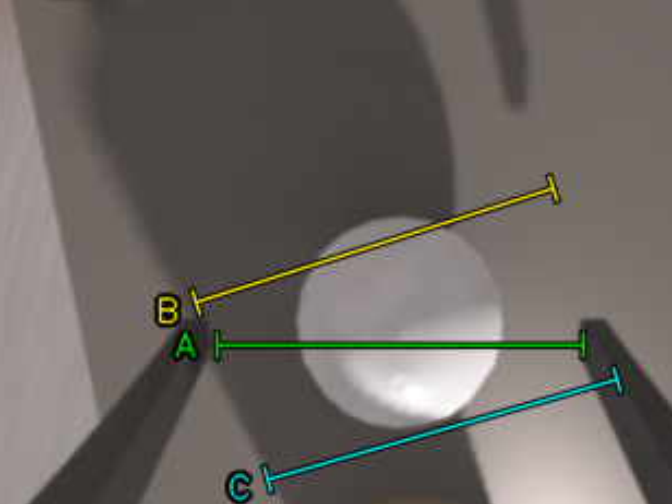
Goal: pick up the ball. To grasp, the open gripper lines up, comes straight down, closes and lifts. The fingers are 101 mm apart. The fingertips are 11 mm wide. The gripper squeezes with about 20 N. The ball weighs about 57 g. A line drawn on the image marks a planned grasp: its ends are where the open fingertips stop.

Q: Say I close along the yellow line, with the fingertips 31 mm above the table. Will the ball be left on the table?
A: Yes
